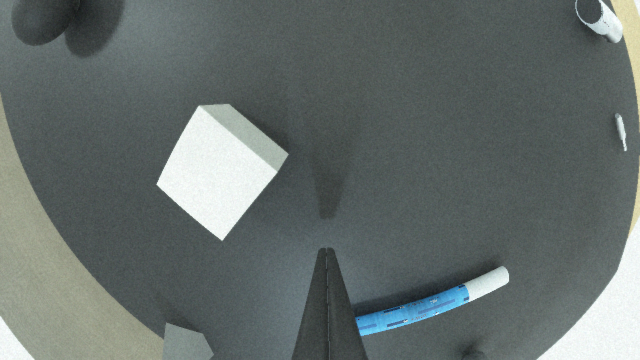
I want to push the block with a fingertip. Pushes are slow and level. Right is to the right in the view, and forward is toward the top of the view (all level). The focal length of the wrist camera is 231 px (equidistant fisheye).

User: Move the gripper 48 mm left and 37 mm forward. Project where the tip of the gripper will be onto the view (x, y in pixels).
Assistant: (228, 185)

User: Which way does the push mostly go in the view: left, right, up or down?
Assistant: left

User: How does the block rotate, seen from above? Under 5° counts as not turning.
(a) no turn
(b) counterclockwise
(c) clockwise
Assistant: c
